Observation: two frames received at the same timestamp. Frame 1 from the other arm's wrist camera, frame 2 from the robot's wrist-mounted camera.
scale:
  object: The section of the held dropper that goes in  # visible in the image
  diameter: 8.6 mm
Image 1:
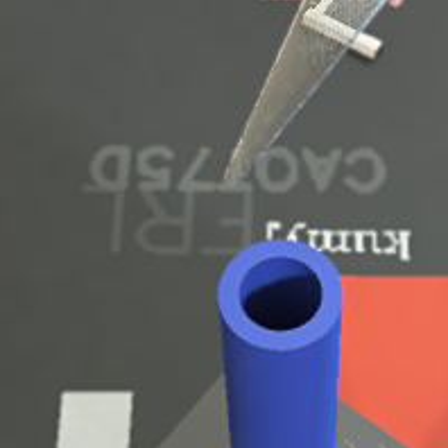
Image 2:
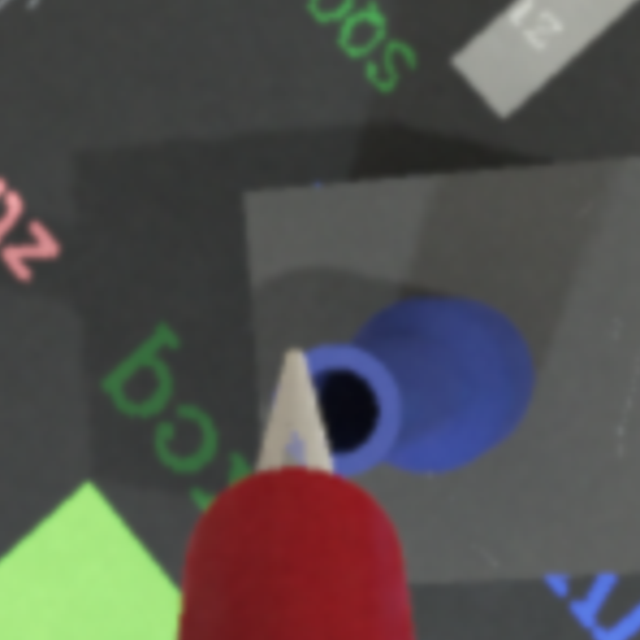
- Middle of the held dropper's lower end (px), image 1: [232, 178]
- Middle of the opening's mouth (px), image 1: [280, 293]
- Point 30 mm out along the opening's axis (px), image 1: [278, 143]
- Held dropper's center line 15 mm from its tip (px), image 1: [279, 102]
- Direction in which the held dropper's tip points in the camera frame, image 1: [-0.33, 0.49, 0.80]
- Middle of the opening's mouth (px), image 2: [336, 410]
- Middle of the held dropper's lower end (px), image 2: [295, 359]
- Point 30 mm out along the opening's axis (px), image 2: [275, 428]
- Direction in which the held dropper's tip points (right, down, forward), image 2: [0.00, -0.22, 0.98]
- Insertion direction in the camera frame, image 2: [0.20, 0.04, 0.98]
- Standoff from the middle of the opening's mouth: 18.1 mm
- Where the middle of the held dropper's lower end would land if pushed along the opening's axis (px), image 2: [330, 354]
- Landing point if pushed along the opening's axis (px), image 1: [237, 265]
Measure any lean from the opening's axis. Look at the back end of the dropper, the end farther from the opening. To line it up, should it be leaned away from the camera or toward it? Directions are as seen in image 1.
Away
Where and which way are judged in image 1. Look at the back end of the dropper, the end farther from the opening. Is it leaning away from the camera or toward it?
Toward it
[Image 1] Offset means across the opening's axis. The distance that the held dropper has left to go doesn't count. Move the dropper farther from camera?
No
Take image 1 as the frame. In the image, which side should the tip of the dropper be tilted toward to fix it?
Right
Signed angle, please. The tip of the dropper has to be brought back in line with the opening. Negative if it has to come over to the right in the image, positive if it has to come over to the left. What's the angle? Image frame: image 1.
-19°
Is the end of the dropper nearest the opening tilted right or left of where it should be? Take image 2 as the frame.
left
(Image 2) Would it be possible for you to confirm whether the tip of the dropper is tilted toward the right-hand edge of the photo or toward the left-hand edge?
It is tilted toward the left-hand edge.
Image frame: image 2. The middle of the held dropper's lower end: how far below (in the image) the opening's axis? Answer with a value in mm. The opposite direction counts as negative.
-5.8
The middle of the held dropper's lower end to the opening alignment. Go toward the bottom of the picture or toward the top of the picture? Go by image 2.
Down
